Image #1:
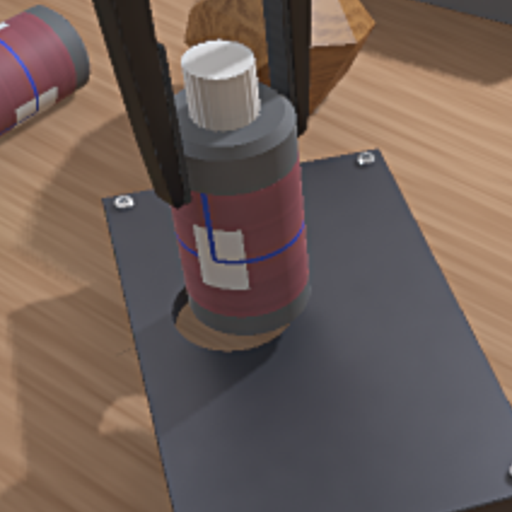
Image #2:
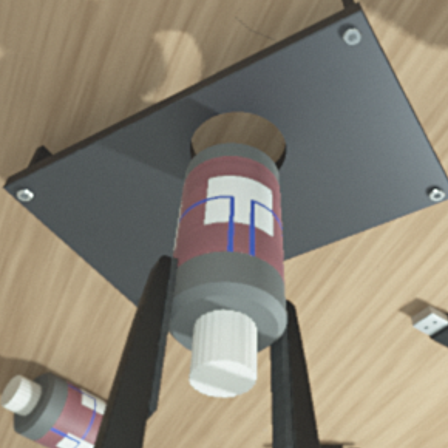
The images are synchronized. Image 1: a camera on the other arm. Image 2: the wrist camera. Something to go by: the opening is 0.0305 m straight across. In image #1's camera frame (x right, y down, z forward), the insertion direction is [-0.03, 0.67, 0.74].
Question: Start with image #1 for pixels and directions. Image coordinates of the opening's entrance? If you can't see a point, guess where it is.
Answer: [234, 307]

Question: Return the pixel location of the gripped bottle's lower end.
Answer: [250, 299]

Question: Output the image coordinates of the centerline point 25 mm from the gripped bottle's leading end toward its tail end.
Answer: [239, 218]

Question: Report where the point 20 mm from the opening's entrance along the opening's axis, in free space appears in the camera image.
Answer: [224, 244]

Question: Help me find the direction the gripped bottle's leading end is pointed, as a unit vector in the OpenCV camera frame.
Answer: [-0.03, 0.67, 0.74]

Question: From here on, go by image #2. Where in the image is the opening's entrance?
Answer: [238, 151]

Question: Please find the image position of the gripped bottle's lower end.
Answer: [232, 175]

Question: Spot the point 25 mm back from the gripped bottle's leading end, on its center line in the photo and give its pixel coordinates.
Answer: [229, 236]

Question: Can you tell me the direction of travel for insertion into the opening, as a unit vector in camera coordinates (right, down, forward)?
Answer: [0.00, -0.56, 0.83]

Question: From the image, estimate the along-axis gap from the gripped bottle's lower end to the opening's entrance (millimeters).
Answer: 5.2

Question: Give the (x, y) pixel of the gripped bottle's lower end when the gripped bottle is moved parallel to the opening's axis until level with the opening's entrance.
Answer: [233, 164]

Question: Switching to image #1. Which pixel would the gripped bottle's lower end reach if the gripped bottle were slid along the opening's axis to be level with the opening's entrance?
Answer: [252, 315]

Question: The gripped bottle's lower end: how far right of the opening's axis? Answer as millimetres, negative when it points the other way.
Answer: +4.2

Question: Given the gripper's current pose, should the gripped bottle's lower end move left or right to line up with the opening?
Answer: left

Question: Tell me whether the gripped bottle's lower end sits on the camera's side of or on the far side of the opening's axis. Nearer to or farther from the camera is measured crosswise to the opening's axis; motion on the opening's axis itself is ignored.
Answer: camera's side

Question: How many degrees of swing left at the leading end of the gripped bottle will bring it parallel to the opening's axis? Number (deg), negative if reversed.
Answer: 0.0

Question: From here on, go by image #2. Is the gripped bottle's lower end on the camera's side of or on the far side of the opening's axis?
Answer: far side

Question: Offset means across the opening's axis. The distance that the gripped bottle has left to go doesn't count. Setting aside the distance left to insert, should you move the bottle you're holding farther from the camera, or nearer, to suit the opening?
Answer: Nearer
